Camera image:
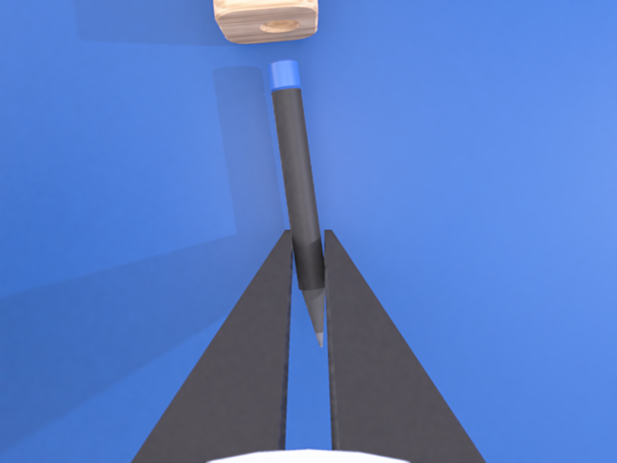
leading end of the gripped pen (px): (282, 61)
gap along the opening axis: 9.9 mm
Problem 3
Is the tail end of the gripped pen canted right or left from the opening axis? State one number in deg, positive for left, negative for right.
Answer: -2.9
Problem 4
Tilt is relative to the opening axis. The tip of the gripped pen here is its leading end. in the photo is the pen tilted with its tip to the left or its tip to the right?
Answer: left
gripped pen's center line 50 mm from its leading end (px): (300, 198)
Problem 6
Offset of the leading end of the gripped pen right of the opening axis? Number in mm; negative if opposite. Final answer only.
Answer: -0.6
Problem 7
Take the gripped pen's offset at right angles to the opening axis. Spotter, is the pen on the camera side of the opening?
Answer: No
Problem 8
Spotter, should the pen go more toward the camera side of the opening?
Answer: Yes
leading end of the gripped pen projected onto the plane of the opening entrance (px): (279, 33)
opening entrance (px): (280, 26)
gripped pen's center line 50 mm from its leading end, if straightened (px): (294, 199)
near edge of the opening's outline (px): (280, 20)
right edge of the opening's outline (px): (298, 24)
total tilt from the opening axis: 2.9°
